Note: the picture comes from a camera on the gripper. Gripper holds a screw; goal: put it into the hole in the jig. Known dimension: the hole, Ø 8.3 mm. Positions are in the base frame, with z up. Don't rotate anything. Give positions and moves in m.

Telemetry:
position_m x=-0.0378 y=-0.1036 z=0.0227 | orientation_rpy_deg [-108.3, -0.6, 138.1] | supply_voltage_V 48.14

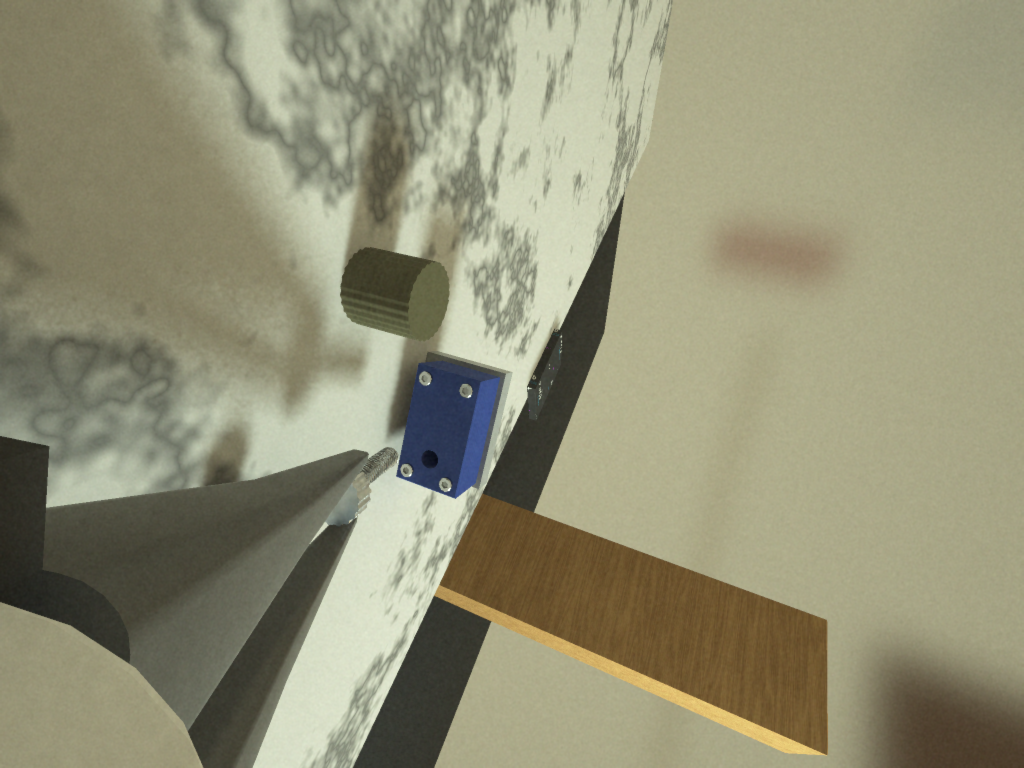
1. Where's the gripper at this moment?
x=-0.0378 y=-0.1036 z=0.0227
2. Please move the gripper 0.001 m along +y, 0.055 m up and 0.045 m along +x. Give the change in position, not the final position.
x=0.0450 y=0.0010 z=0.0550
